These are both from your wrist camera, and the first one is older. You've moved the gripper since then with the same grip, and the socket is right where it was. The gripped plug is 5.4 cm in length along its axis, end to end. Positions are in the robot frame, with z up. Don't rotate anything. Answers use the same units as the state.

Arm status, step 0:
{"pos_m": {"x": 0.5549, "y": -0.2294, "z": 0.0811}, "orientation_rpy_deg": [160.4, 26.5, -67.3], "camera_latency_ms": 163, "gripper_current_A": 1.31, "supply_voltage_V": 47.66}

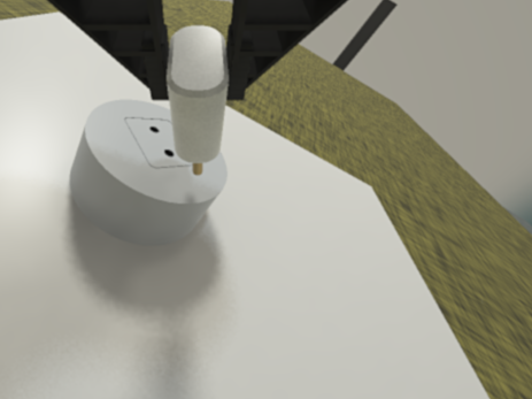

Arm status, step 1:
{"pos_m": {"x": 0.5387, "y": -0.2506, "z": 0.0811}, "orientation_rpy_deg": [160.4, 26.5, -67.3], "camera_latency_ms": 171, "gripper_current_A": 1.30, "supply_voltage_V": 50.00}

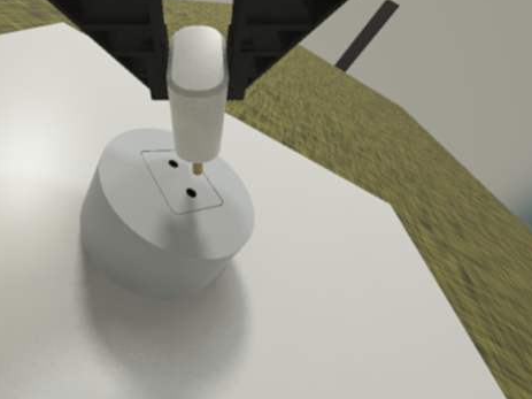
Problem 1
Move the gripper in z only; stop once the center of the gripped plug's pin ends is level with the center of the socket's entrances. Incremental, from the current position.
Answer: {"x": 0.0000, "y": 0.0000, "z": -0.0172}
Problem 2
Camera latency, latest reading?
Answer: 171 ms
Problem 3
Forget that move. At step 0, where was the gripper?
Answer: {"x": 0.5549, "y": -0.2294, "z": 0.0811}
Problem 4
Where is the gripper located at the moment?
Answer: {"x": 0.5387, "y": -0.2506, "z": 0.0811}
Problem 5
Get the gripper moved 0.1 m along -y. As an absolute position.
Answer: {"x": 0.5387, "y": -0.3506, "z": 0.0811}
